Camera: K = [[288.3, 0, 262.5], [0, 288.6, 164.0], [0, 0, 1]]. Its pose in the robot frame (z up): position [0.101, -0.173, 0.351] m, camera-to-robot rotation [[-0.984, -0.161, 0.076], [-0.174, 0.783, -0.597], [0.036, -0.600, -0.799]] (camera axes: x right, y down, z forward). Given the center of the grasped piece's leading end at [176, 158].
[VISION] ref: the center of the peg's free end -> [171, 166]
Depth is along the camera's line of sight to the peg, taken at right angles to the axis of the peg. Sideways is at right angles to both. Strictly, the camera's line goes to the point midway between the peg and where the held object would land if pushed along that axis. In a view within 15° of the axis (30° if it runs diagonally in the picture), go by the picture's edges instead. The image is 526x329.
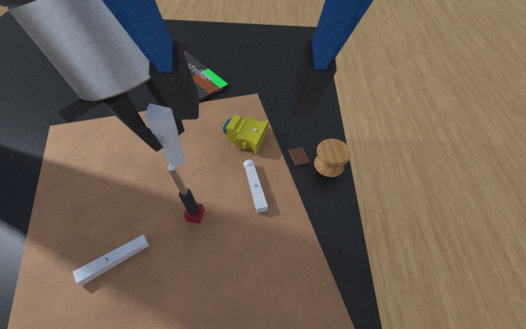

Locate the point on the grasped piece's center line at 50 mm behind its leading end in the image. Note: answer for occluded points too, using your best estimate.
[166, 134]
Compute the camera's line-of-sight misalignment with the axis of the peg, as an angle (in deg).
34.0°
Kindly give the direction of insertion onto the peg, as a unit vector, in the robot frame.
[0.00, -0.11, -0.99]
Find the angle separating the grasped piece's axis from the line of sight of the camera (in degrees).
24.1°
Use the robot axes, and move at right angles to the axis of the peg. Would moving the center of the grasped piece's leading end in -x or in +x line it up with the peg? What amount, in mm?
+x, 6.0 mm
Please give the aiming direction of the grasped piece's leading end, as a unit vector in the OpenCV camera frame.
[-0.12, 0.36, 0.92]
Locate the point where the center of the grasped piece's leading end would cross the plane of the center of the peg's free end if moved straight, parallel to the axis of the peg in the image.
[178, 163]
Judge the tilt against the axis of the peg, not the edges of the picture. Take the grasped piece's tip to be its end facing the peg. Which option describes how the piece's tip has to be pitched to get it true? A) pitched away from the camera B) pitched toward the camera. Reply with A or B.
B
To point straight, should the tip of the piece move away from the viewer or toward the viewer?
toward
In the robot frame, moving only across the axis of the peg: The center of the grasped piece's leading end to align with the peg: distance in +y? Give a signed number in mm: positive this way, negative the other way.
5.1
